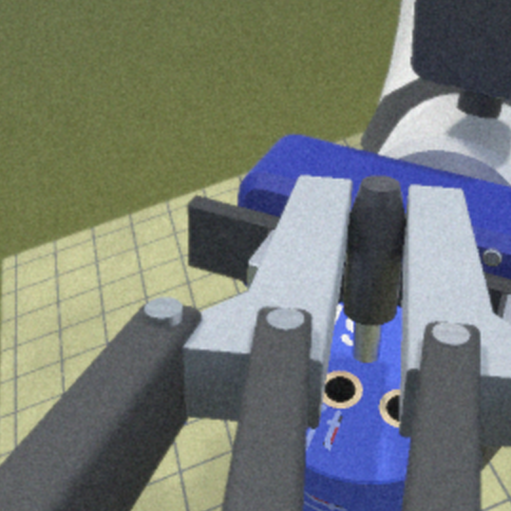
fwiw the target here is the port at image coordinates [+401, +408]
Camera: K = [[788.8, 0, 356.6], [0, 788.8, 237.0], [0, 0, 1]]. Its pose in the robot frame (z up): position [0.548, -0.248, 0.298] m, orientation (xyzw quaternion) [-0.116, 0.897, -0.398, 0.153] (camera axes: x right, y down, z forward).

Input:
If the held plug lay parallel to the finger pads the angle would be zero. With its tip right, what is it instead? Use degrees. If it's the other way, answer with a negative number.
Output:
0
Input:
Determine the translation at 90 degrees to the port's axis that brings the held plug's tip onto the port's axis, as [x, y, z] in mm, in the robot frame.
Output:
[-8.6, 2.2, -2.2]
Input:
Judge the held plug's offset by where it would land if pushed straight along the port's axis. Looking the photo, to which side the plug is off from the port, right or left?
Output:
Left
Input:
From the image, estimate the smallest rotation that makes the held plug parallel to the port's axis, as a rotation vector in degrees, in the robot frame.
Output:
[-15, -5, -4]
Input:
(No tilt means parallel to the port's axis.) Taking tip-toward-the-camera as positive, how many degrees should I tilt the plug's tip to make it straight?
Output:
-16 degrees
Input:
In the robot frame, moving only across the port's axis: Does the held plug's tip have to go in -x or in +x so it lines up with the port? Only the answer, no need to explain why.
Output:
-x
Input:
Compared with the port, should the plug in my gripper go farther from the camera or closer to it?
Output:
It should go closer to the camera.
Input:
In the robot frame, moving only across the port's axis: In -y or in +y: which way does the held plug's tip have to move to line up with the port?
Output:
+y
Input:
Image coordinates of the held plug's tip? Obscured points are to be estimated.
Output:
[365, 357]
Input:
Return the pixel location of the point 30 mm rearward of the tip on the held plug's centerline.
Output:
[377, 219]
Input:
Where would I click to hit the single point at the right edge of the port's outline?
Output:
[417, 410]
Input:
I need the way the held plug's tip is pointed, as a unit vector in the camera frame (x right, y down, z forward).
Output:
[-0.07, 0.88, 0.48]
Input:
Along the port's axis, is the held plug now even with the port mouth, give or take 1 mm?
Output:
No
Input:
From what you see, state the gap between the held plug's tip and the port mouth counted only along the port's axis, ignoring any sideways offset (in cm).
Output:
0.96 cm
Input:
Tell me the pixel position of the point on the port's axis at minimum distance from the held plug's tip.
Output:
[406, 380]
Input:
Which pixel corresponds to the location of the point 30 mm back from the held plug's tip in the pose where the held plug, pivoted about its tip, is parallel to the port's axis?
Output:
[376, 249]
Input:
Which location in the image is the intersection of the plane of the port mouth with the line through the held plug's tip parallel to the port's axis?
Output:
[362, 385]
